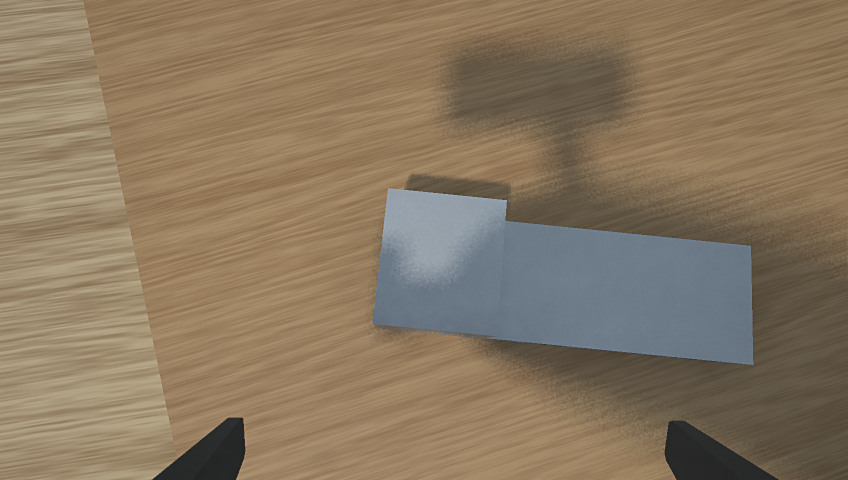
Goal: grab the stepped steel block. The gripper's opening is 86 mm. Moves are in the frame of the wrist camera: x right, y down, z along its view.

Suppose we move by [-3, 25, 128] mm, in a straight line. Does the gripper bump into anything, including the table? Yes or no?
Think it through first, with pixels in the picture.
Path of the gripper's tip: [457, 436] to [431, 389]
Height above the table: 125 mm to -5 mm
After 124 mm, a finger hits the table at [326, 397].
Answer: Yes

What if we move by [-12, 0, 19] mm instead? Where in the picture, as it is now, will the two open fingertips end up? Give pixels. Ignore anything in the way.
[219, 405] and [580, 408]

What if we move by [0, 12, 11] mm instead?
[261, 470] and [644, 472]
